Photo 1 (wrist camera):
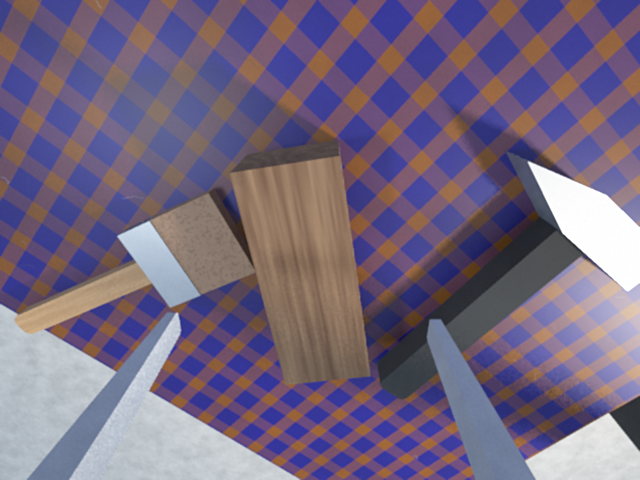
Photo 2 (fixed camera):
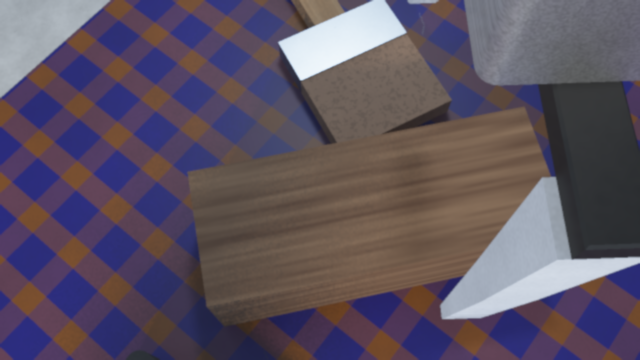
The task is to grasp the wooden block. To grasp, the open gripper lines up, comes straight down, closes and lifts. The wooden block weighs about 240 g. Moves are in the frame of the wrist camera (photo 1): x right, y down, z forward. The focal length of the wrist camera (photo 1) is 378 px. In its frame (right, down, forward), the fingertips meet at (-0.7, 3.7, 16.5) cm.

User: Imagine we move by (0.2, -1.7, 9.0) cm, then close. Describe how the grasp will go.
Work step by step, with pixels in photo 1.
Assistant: Open fingertips: (232, 267) and (393, 271)
Their height above the table: 1.5 cm
Way in: clear.
The fingers overlap it by 3.2 cm from their tips.
Width at the pads: 6.0 cm
Once gripped, the pads press on it about 10° from head-on.
Weight: about 240 g
Center of mass: (310, 268), 0.6 cm horizontally from the middle of where it's gripped
The pads can hold that.
Answer: It's held firmly, and lifts cleanly.

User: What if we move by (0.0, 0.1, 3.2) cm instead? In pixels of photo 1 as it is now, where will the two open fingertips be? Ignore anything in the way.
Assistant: (202, 310) and (410, 315)
